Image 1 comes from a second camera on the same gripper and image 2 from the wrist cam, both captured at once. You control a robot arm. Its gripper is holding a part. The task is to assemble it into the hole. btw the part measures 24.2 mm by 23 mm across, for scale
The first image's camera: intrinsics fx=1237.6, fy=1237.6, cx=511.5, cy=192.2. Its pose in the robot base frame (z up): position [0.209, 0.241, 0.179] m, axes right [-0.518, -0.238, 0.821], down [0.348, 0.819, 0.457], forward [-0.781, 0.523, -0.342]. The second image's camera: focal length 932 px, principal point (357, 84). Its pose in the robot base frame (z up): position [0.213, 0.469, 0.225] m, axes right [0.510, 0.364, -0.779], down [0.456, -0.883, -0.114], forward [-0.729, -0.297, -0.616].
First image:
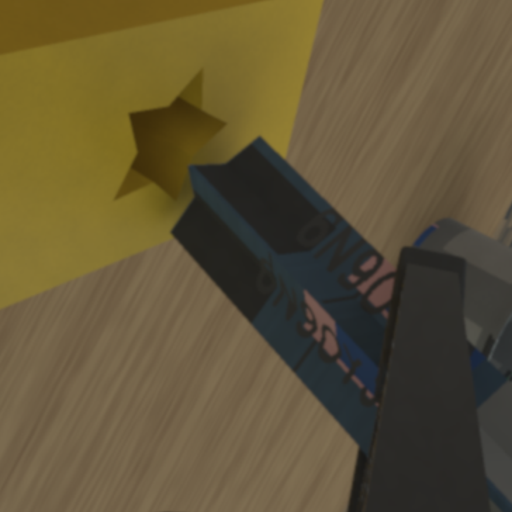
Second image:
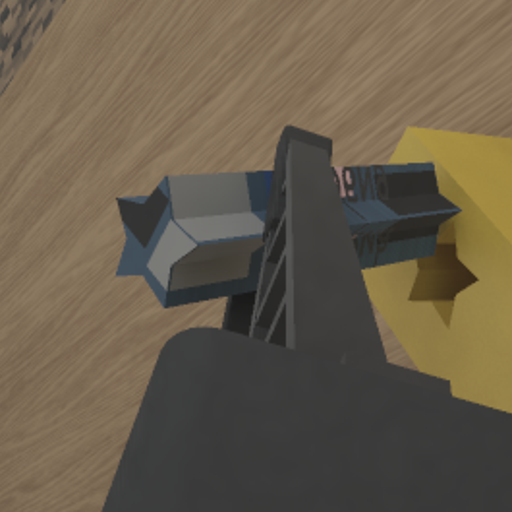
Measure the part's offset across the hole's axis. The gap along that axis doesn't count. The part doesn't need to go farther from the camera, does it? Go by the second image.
No, it doesn't.
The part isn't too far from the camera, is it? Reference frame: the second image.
Yes, it is.
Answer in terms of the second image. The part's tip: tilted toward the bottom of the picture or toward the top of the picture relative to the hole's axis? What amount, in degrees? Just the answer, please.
up, 6 degrees
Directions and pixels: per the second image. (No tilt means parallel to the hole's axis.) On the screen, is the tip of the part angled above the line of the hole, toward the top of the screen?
Yes
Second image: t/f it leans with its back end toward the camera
true
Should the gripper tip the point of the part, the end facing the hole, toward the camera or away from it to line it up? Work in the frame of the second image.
Toward the camera
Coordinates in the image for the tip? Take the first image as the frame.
(226, 191)
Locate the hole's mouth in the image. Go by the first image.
(171, 141)
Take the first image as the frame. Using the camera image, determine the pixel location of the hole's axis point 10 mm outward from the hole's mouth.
(213, 167)
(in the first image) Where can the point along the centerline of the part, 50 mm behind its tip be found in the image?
(389, 362)
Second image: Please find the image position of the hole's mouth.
(439, 273)
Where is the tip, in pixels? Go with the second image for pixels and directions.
(421, 207)
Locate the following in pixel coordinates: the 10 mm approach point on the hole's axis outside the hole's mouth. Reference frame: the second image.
(410, 273)
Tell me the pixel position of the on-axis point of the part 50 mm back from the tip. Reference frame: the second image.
(295, 223)
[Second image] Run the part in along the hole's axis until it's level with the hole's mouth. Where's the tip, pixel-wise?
(433, 208)
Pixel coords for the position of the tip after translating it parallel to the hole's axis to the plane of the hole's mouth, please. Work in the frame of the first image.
(208, 180)
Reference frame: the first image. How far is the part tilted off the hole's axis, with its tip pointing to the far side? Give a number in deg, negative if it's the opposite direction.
9
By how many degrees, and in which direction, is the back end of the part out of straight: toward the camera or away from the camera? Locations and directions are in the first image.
9°, toward the camera
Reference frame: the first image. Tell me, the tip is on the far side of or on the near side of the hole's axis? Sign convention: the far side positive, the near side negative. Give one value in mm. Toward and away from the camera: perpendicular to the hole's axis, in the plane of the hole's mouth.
16.8
